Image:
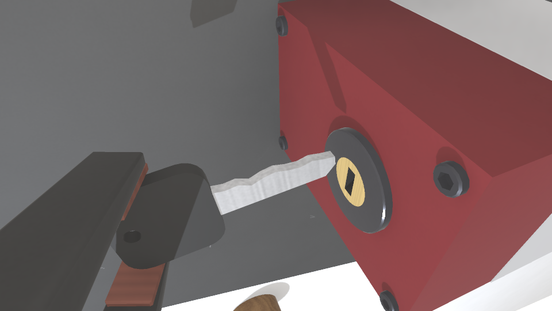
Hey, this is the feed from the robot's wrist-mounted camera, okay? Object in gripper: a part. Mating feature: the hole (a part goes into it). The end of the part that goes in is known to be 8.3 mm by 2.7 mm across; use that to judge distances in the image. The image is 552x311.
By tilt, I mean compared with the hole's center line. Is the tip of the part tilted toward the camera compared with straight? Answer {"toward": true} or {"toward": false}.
{"toward": true}
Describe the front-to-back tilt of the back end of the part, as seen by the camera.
Leaning away from the camera
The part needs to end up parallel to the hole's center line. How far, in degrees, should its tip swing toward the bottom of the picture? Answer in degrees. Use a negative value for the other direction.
2
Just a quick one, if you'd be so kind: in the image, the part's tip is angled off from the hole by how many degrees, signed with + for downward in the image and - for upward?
-2°
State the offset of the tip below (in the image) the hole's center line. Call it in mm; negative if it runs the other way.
-7.7
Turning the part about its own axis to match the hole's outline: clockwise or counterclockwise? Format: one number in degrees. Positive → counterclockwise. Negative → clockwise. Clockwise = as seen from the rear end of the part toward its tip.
-6
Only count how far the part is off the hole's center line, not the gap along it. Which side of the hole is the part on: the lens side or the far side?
the lens side
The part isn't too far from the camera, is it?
No, it isn't.
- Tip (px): [332, 157]
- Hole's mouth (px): [349, 181]
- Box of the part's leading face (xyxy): [330, 150, 335, 163]
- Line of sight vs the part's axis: 72°
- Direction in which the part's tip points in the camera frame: [0.93, -0.33, 0.16]
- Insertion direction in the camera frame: [0.92, -0.28, 0.26]
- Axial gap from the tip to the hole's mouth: 5.0 mm
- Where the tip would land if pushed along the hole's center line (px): [349, 152]
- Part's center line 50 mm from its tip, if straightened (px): [134, 220]
